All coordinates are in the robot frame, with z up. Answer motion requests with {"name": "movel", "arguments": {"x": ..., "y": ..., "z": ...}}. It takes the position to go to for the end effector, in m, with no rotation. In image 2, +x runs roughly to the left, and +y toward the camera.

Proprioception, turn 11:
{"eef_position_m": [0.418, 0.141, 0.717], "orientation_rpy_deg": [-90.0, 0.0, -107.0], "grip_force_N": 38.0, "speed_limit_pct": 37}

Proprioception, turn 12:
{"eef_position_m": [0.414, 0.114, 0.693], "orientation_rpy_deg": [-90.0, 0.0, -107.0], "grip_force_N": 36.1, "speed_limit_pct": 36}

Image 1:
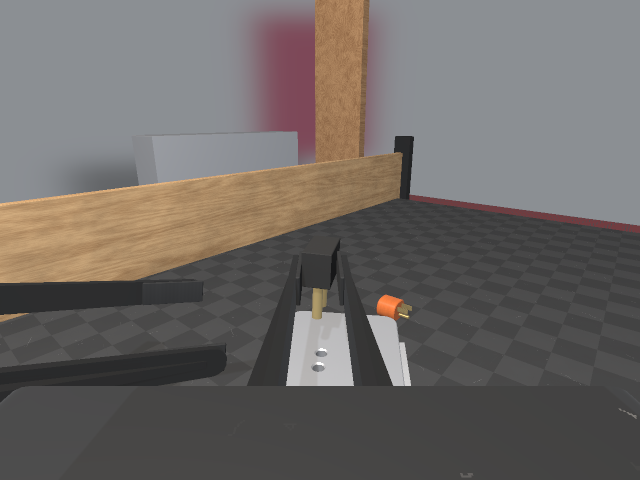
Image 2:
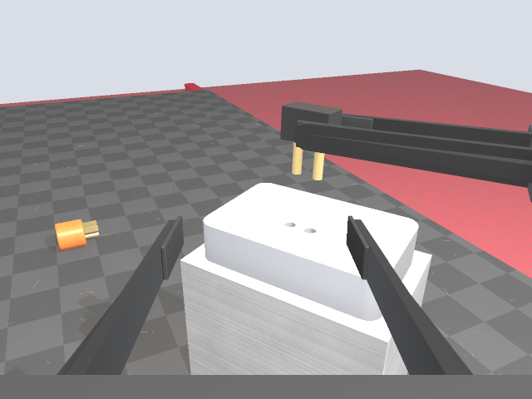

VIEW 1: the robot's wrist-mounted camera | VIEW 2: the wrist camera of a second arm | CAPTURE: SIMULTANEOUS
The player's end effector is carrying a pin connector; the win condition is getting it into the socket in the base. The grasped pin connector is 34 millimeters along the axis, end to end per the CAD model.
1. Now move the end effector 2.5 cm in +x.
{"name": "movel", "arguments": {"x": 0.439, "y": 0.114, "z": 0.693}}

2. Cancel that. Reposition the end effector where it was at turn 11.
{"name": "movel", "arguments": {"x": 0.418, "y": 0.141, "z": 0.717}}
